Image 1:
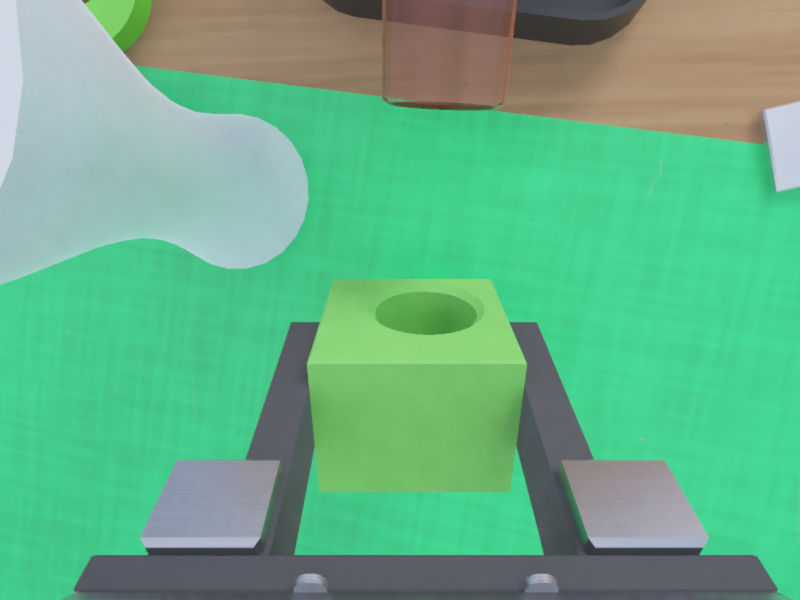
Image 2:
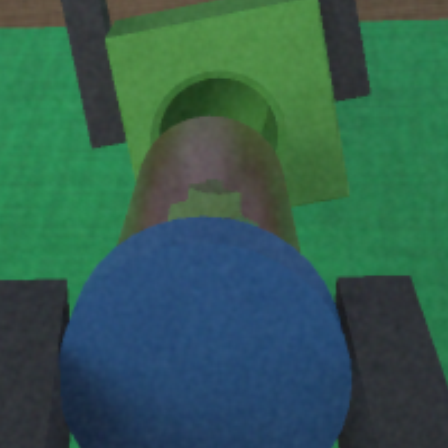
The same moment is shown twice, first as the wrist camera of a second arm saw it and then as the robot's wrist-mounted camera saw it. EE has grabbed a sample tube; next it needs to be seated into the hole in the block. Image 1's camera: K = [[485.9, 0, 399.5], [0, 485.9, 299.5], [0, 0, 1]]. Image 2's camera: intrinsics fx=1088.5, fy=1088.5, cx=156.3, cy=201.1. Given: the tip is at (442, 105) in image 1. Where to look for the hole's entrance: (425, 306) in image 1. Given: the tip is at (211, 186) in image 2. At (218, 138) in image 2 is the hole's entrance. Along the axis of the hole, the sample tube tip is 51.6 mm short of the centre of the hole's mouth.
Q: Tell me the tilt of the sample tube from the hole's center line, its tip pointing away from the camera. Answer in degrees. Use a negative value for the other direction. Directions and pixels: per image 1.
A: 0.1

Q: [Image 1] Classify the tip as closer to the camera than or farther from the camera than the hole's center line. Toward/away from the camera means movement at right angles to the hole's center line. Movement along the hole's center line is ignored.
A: closer

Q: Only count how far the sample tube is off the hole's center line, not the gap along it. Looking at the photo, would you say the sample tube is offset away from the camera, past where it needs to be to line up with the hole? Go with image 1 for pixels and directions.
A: No
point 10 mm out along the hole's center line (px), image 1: (426, 272)
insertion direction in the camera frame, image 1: [0.00, 0.90, 0.43]
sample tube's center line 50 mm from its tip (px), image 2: (207, 275)
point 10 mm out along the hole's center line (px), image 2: (219, 148)
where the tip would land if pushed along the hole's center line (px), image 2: (206, 130)
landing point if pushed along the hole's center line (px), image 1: (435, 310)
